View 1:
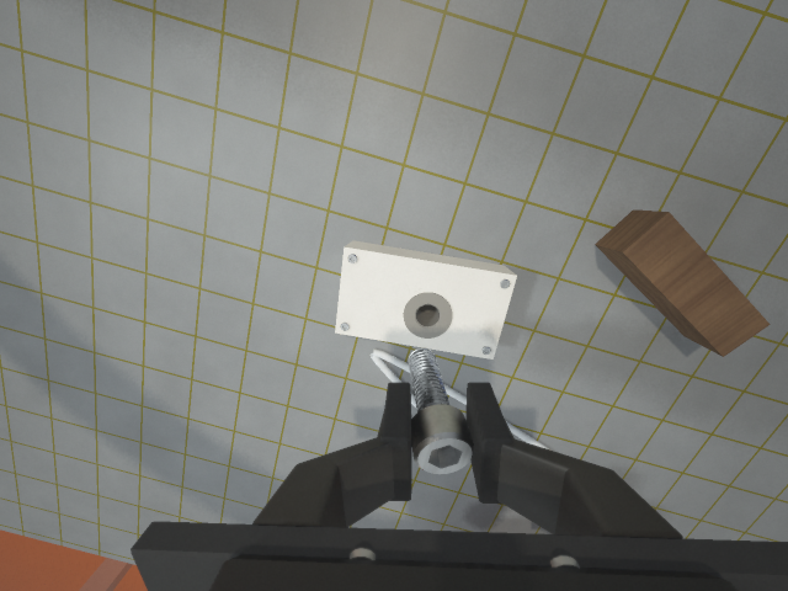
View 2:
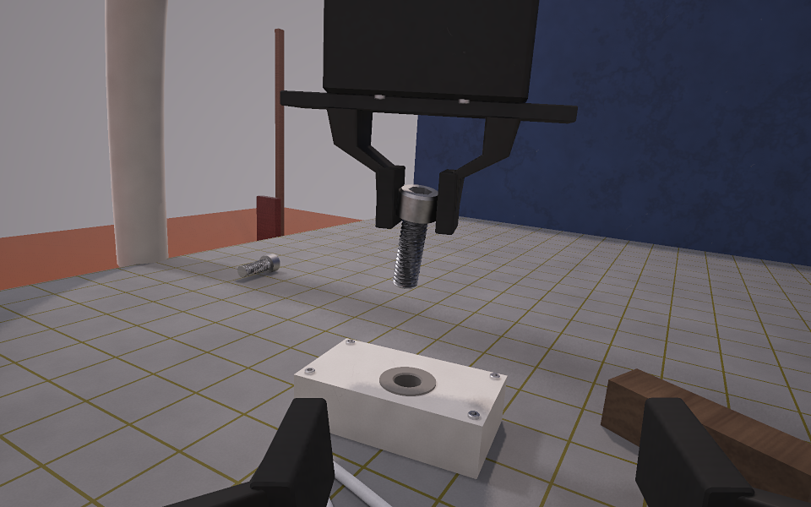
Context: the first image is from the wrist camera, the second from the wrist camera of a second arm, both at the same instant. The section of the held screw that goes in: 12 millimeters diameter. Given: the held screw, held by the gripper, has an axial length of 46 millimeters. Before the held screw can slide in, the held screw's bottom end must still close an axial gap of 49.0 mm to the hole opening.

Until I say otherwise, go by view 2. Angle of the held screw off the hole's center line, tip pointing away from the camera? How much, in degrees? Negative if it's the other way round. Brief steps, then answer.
If it were straight, the held screw would be seen about 73° from end-on
It's seen about 62° from end-on
Its tail end leans 73 - 62 = 11° nearer to the camera, so its tip points further from the camera
Final answer: +11
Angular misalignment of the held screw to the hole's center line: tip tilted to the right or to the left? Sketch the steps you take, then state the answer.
Tip at [404, 283]
30 mm back along its center line: [414, 224]
If it were straight, that would be at [408, 220]
The difference has a component of 6.2 px to the right
At about 2.22 px/mm, that's 6.2 / 2.22 = 2.8 mm
Its tail end leans asin(2.8 / 30) = 5° that way, so its tip points to the left
Final answer: Left
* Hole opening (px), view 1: [427, 316]
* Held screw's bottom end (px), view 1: [421, 358]
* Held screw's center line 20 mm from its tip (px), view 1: [429, 392]
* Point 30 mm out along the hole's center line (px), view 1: [430, 339]
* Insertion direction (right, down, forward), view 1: [0.06, -0.30, 0.95]
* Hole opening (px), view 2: [407, 379]
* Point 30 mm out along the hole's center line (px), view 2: [411, 322]
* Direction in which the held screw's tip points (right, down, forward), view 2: [-0.15, 0.89, 0.43]
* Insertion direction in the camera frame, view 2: [-0.06, 0.97, 0.25]
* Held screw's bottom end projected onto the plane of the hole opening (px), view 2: [398, 378]
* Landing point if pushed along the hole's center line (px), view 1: [419, 316]
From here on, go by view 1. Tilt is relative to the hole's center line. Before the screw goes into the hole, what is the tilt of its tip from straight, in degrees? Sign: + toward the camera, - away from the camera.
+11°
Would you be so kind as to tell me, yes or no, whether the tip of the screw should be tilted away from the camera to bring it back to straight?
Yes
